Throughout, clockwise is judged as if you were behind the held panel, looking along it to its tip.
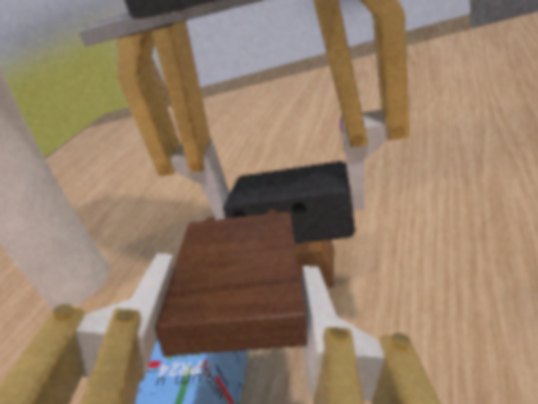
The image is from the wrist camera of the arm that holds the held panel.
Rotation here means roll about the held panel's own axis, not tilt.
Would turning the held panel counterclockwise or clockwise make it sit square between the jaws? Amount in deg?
clockwise, 12.1 degrees
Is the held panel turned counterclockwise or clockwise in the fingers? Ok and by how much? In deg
counterclockwise, 12.1 degrees
